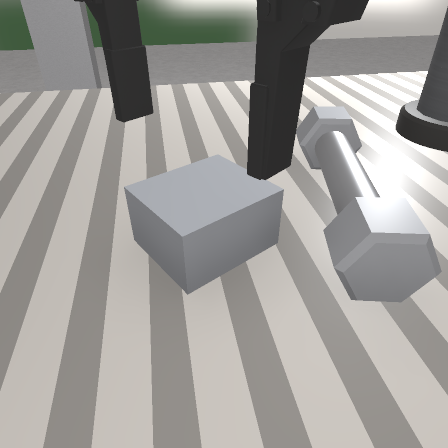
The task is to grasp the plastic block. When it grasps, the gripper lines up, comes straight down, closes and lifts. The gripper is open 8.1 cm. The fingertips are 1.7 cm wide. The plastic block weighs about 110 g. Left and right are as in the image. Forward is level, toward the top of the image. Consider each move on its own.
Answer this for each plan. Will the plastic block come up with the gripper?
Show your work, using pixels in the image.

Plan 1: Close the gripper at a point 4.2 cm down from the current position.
Open fingertips: (149, 188) and (256, 248)
Their height above the table: 2.1 cm
Way in: clear.
The fingers overlap it by 1.4 cm from their tips.
Width at the pads: 5.6 cm
Once gripped, the pads press on it about 5° from head-on.
Weight: about 110 g
Center of mass: (204, 216), 0.5 cm horizontally from the middle of where it's gripped
The pads can hold that.
Answer: Yes.

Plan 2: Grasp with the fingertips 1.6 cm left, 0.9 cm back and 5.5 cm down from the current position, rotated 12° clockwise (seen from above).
Open fingertips: (134, 210) and (207, 291)
Their height above the table: 0.8 cm
Way in: clear.
The fingers overlap it by 2.7 cm from their tips.
Width at the pads: 5.4 cm
Once gripped, the pads press on it head-on.
Weight: about 110 g
Center of mass: (204, 216), 2.7 cm horizontally from the middle of where it's gripped
The pads can hold that.
Answer: Yes.

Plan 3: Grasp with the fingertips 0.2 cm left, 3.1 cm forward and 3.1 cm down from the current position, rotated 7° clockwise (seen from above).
Open fingertips: (159, 146) and (242, 195)
Their height above the table: 3.3 cm
Way in: a finger hits the plastic block at (264, 190).
Answer: No.

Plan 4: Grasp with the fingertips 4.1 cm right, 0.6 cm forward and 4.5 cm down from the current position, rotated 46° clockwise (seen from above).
Open fingertips: (264, 176) and (283, 262)
Their height above the table: 1.8 cm
Way in: clear.
The fingers overlap it by 1.7 cm from their tips.
They meet a corner or a slope.
That's too steep for friction to hold.
Answer: No.

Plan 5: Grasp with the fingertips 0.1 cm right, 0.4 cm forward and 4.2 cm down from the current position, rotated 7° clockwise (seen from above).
Open fingertips: (159, 182) and (250, 247)
Their height above the table: 2.1 cm
Way in: clear.
The fingers overlap it by 1.4 cm from their tips.
Width at the pads: 5.3 cm
Once gripped, the pads press on it head-on.
Weight: about 110 g
Center of mass: (204, 216), 0.2 cm horizontally from the middle of where it's gripped
The pads can hold that.
Answer: Yes.

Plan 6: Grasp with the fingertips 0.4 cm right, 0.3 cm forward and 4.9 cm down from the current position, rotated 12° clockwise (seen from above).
Open fingertips: (169, 190) and (250, 262)
Their height above the table: 1.4 cm
Way in: clear.
The fingers overlap it by 2.1 cm from their tips.
Width at the pads: 5.5 cm
Once gripped, the pads press on it head-on.
Weight: about 110 g
Center of mass: (204, 216), 0.0 cm horizontally from the middle of where it's gripped
The pads can hold that.
Answer: Yes.

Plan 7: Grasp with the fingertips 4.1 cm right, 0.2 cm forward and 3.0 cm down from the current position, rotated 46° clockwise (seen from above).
Open fingertips: (266, 158) and (287, 242)
Their height above the table: 3.3 cm
Way in: clear.
The fingers overlap it by 0.2 cm from their tips.
They meet a corner or a slope.
That's too steep for friction to hold.
Answer: No.

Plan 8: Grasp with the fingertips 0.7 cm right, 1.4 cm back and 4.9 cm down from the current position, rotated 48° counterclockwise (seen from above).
Open fingertips: (127, 246) and (287, 238)
Their height above the table: 1.4 cm
Way in: clear.
The fingers overlap it by 2.1 cm from their tips.
They meet a corner or a slope.
That's too steep for friction to hold.
Answer: No.
